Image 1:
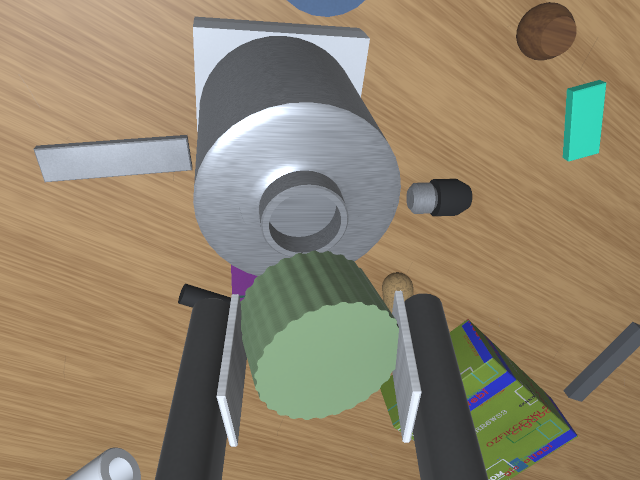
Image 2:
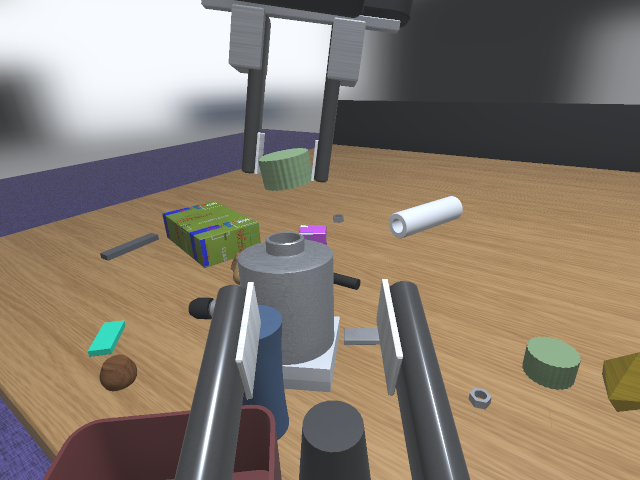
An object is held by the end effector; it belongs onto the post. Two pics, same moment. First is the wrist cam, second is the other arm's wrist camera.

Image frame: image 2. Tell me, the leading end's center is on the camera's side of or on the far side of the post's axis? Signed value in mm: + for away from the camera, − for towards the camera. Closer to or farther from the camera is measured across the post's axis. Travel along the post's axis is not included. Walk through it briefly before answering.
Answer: Image 2: leading end at [289, 182], post at [284, 237]
Image 1: leading end at [306, 308], post at [305, 224]
Let g be the gap along the axis, d the offset away from image 2's camera, and s the offset to the right in image 2
s ≈ 5.3 mm
In image 2 it looks 39.6 mm out along the axis: 0.95 g + 0.31 d = 39.6
In image 1 it looks 21.7 mm out along the axis: 0.59 g + 0.81 d - 0.04 s = 21.7
Solving: g = 43.1 mm, d = -4.3 mm
Answer: -4.3

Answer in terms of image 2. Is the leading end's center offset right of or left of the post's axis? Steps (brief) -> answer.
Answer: Leading end at [289, 182], post at [284, 237]
Gap along the axis ≈ 43.1 mm
Pushed straight on, it lands at [291, 239]
Its miss has a component of 6.9 px right
Scale that way ≈ 1.31 px/mm
Offset = 6.9 / 1.31 = 5.3 mm
Answer: Right

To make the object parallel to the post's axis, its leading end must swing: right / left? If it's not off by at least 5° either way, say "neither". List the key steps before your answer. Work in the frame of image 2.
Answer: Leading end at [289, 182]
20 mm back along its center line: [283, 155]
If it were straight, that would be at [287, 154]
The difference has a component of 4.5 px left
At about 1.42 px/mm, that's 4.5 / 1.42 = 3.2 mm
Its tail end leans asin(3.2 / 20) = 9° that way, so its leading end points right
Answer: Left

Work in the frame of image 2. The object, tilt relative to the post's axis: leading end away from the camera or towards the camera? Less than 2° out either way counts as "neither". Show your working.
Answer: If it were straight, the object would be seen about 80° from end-on
It's seen about 76° from end-on
Its tail end leans 80 - 76 = 4° towards the camera, so its leading end points away from the camera
Answer: Away
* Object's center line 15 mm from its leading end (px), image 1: [323, 347]
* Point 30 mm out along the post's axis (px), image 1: [319, 283]
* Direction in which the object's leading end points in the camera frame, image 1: [-0.31, -0.51, 0.81]
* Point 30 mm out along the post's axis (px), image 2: [282, 199]
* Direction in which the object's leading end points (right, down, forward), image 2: [0.18, 0.90, 0.39]
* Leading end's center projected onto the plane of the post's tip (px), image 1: [287, 217]
